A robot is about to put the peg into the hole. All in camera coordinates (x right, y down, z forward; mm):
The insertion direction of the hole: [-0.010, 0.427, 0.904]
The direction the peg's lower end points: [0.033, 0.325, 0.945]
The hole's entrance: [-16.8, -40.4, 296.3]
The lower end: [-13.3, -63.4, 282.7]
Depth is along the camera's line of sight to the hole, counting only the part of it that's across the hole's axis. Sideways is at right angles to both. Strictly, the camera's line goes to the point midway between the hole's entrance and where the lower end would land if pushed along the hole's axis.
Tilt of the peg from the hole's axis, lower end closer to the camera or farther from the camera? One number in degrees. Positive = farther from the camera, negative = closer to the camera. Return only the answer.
+6

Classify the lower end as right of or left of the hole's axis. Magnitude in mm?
4.4 mm right

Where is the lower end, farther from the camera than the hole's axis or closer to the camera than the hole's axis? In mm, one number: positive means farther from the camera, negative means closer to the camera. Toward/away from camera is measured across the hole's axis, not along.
+14.7

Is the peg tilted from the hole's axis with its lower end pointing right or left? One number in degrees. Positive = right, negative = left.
+3
